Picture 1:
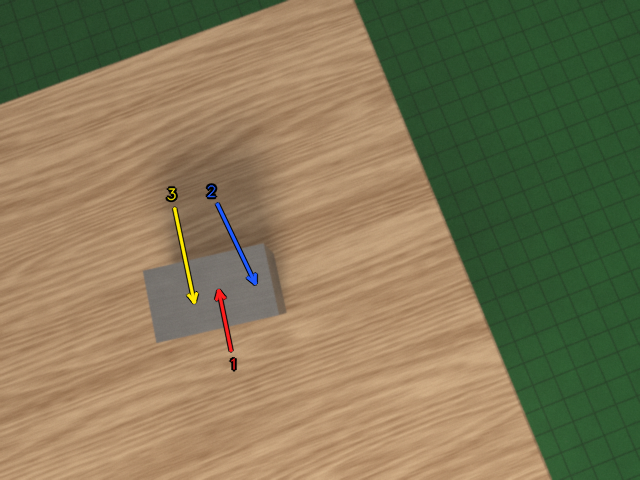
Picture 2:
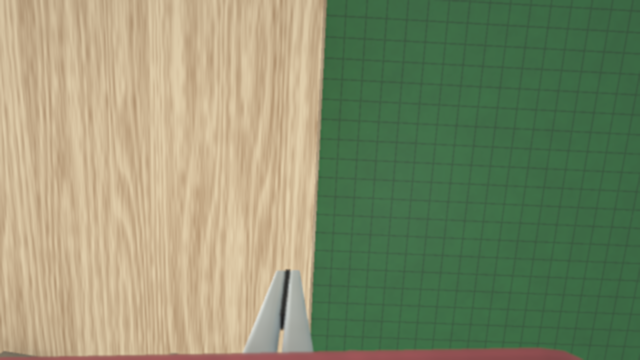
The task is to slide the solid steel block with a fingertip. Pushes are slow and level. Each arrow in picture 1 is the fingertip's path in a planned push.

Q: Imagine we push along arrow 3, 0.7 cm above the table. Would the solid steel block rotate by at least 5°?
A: Yes
